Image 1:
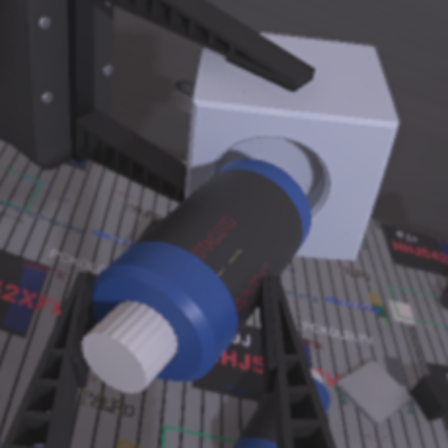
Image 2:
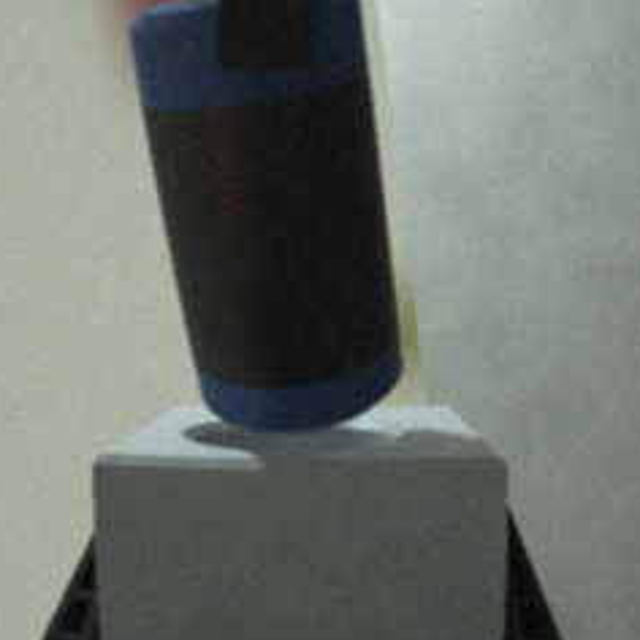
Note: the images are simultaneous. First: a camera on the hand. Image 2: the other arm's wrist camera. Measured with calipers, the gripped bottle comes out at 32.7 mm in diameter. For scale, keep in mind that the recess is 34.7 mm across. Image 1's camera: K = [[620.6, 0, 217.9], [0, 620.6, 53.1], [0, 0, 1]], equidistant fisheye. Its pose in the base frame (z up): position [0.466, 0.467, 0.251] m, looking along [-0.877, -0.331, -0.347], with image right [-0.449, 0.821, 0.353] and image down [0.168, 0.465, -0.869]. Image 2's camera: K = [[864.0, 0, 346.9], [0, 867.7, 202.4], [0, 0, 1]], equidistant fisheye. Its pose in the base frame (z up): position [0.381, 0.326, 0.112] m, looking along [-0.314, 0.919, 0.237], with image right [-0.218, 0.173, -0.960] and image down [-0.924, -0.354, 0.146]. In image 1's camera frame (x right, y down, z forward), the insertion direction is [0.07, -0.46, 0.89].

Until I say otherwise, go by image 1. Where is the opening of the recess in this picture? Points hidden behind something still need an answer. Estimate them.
(268, 186)

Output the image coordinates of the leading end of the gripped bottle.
(261, 206)

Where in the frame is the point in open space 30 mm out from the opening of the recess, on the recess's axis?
(267, 258)

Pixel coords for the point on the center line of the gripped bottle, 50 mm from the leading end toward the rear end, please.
(172, 303)

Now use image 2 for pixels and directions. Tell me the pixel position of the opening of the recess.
(297, 432)

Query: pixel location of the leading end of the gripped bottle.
(303, 384)

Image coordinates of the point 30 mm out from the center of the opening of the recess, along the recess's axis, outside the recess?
(296, 248)

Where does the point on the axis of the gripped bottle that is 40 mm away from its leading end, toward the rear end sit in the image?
(263, 142)

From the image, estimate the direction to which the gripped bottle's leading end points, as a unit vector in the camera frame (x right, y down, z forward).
[0.12, 0.94, 0.32]

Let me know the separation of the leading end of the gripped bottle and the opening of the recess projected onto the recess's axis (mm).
8.1 mm

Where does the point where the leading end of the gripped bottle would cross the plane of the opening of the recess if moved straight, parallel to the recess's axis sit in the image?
(303, 434)

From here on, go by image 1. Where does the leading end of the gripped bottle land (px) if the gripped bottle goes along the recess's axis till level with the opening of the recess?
(261, 188)

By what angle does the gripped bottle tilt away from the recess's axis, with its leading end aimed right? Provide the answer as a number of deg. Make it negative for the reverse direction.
23.5

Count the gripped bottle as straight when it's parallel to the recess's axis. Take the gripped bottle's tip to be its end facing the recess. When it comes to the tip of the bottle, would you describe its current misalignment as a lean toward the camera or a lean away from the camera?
Away

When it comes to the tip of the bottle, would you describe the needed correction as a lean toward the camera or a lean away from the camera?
Toward

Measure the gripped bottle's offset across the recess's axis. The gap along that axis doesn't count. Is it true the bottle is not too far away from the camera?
No

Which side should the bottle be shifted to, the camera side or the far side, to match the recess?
The camera side, 0.9 mm.
